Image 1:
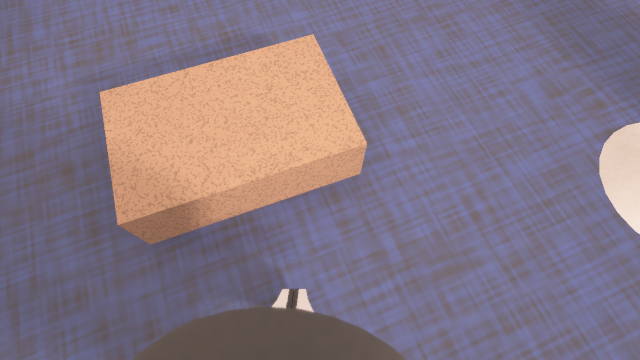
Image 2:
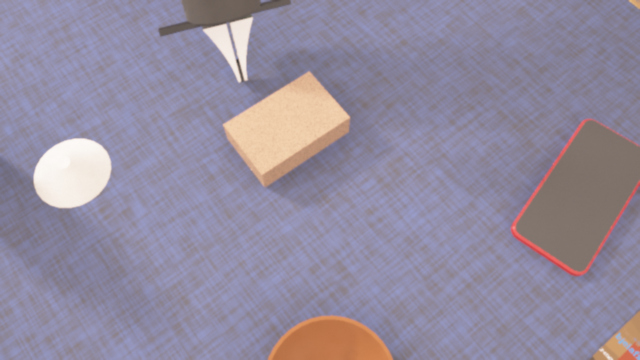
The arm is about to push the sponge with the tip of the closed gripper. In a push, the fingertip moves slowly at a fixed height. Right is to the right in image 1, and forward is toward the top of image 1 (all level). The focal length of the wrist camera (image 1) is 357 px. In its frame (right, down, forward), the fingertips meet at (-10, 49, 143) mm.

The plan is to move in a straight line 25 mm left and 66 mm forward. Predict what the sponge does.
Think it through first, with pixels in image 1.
The push goes from (294, 302) to (246, 157).
In image 1, it goes mostly up.
The center of mass is at (235, 134). Projected to the push's height, it's at (239, 143).
The push's line passes through the center of mass.
Pushing up, through the center of mass, slides it with almost no turn.
Answer: It slides along with almost no turn.

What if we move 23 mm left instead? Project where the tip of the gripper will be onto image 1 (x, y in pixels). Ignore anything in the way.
(238, 302)
